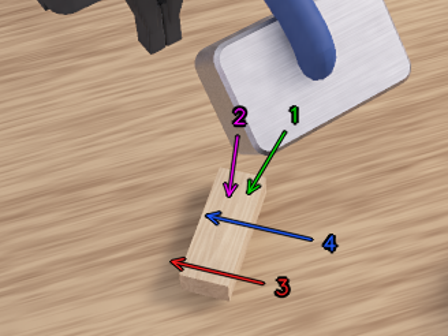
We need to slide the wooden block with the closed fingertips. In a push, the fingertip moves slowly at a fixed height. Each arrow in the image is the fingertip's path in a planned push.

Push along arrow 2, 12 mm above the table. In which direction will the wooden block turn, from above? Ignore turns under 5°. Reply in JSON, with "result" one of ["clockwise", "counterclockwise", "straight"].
{"result": "straight"}
